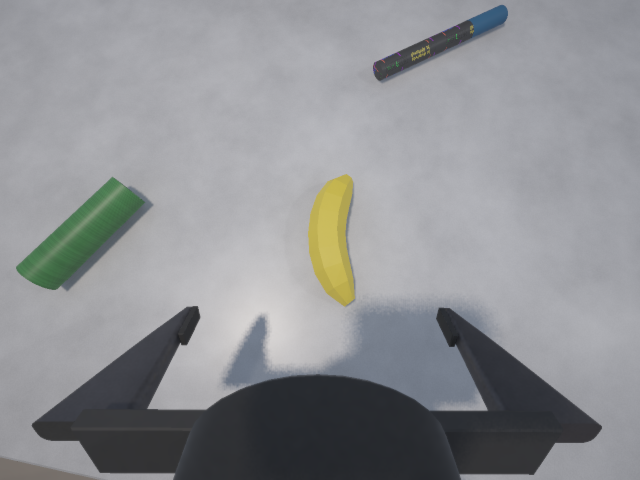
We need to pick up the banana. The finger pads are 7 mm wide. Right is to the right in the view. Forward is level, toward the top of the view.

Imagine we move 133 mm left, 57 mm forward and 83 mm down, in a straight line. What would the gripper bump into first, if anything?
The rod
